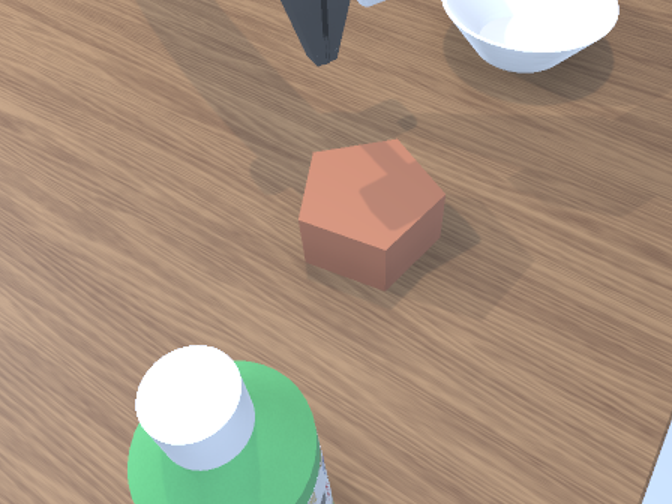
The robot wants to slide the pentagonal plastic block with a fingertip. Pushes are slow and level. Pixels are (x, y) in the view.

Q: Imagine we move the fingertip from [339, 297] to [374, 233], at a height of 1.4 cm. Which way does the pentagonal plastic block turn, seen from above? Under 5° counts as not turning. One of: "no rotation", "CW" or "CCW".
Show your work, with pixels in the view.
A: In the view, it goes mostly up.
The center of mass is at [368, 211]. Projected to the push's height, it's at [368, 218].
The push's line passes right of the center of mass.
Pushing up, right of the center of mass, turns it counterclockwise.
Answer: CCW
